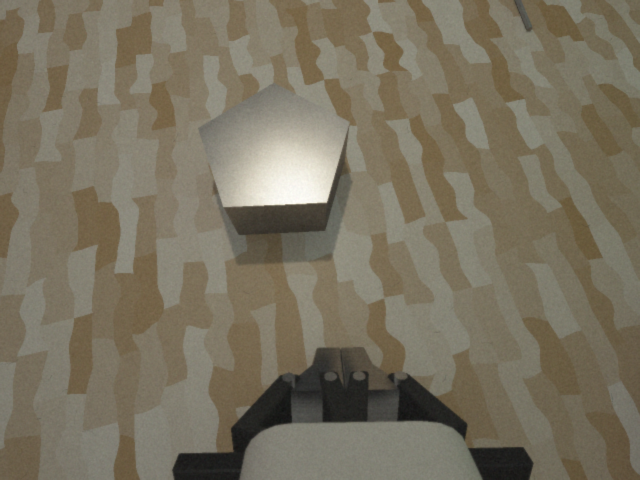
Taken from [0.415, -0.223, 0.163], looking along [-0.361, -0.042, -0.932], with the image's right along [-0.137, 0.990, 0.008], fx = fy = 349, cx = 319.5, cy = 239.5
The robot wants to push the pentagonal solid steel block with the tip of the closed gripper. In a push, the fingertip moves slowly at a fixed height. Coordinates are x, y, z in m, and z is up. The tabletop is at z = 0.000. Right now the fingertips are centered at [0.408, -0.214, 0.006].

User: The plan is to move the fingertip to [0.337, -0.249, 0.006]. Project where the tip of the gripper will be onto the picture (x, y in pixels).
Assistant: [289, 204]

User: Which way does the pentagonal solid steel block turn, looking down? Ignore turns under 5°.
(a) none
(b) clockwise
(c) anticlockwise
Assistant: a

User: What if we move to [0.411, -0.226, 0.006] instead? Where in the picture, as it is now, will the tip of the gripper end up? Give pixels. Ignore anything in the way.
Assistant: [311, 365]
